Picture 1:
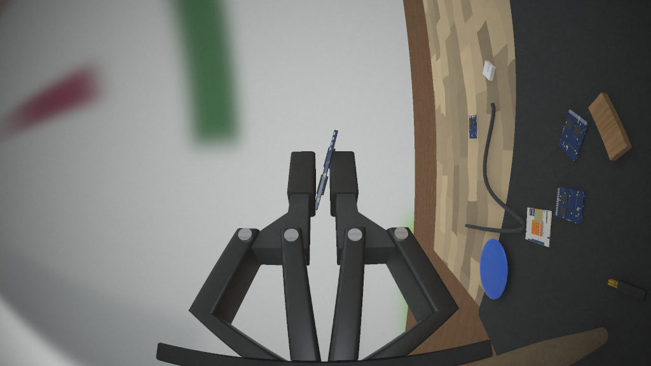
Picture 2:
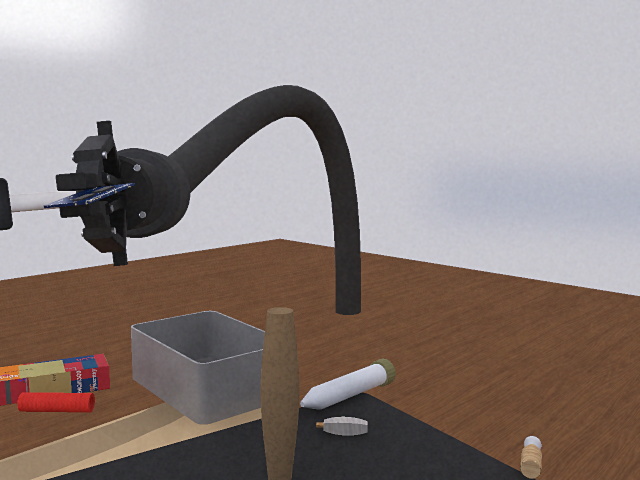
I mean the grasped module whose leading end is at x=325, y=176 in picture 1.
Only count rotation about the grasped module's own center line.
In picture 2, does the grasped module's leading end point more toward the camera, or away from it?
Toward
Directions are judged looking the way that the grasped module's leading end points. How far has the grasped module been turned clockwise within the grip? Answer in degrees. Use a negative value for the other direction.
15
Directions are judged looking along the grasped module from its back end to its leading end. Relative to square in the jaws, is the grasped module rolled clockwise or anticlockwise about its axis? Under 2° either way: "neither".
Clockwise
